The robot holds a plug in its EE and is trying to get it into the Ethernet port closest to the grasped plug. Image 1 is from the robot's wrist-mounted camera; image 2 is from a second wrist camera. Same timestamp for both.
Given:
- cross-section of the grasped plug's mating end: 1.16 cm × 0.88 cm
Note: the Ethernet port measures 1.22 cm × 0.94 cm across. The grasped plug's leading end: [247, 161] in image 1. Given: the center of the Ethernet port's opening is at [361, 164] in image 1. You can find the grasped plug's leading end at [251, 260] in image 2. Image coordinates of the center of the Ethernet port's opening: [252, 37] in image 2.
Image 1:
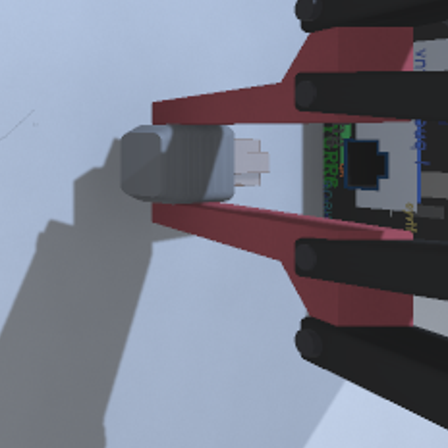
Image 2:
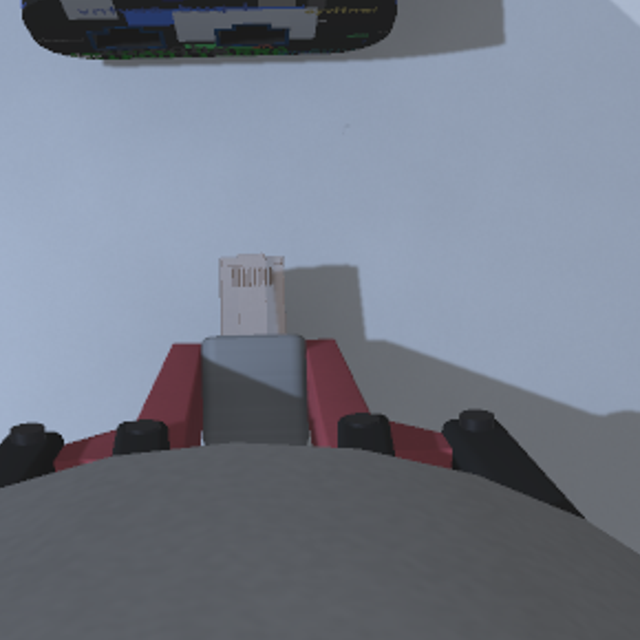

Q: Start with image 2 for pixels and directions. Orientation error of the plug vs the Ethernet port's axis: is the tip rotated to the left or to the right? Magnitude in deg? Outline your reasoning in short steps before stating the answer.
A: Tip at [251, 260]
30 mm back along its center line: [255, 423]
If it were straight, that would be at [256, 424]
The difference has a component of 0.4 px to the left
At about 5.54 px/mm, that's 0.4 / 5.54 = 0.1 mm
Its tail end leans asin(0.1 / 30) = 0° that way
Answer: 0°

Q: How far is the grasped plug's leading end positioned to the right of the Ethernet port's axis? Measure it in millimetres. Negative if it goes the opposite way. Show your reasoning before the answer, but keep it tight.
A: Tip at [251, 260], Ethernet port at [252, 37]
Gap along the axis ≈ 41.9 mm
Pushed straight in, it lands at [245, 37]
Its miss has a component of 7.0 px to the left
Scale that way ≈ 5.37 px/mm
Offset = 7.0 / 5.37 = 1.3 mm
Answer: -1.3

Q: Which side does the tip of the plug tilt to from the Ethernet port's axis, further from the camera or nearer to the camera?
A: further

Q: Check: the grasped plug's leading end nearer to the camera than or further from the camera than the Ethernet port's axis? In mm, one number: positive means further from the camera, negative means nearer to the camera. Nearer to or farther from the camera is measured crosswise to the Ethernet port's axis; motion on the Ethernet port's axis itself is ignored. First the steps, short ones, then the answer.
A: Image 2: tip at [251, 260], Ethernet port at [252, 37]
Image 1: tip at [247, 161], Ethernet port at [361, 164]
Let g be the gap along the axis, d the offset away from image 2's camera, and s the offset to the right in image 2
s ≈ -1.3 mm
In image 2 it looks 39.3 mm out along the axis: 0.94 g + 0.35 d = 39.3
In image 1 it looks 22.4 mm out along the axis: 0.53 g + 0.85 d + 0.06 s = 22.4
Solving: g = 41.6 mm, d = 0.5 mm
Answer: 0.5
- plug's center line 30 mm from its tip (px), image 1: [167, 163]
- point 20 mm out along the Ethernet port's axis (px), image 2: [255, 143]
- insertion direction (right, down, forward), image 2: [-0.03, -1.00, 0.06]
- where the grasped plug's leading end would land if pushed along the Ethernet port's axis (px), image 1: [360, 159]
